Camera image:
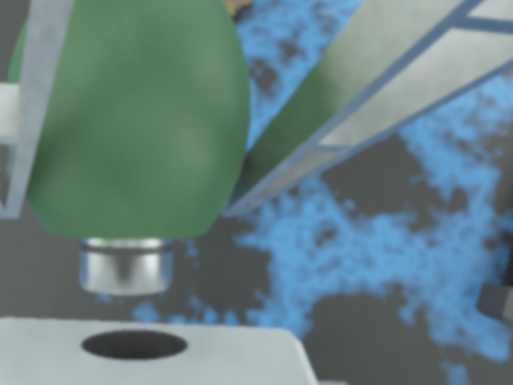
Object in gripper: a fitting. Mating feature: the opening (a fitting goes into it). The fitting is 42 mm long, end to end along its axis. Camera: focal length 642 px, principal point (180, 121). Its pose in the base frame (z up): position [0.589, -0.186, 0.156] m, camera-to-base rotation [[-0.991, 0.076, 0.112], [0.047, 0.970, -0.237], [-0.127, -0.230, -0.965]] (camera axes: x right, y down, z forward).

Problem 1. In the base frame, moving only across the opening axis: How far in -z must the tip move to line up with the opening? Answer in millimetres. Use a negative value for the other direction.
-0.6
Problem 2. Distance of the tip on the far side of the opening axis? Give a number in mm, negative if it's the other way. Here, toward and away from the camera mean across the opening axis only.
0.9
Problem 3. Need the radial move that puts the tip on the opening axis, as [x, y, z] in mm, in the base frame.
[-1.6, 0.3, 0.6]
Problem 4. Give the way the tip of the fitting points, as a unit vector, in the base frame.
[0.09, 0.98, -0.18]
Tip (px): (125, 285)
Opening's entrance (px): (134, 343)
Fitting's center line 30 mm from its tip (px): (131, 66)
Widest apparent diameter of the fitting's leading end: 87 px
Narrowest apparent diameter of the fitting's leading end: 18 px
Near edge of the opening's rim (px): (134, 359)
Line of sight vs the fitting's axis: 78.7°
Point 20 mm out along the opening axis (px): (138, 194)
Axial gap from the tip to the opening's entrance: 7.6 mm
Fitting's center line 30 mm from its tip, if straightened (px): (131, 66)
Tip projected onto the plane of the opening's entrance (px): (124, 341)
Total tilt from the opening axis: 0.0°
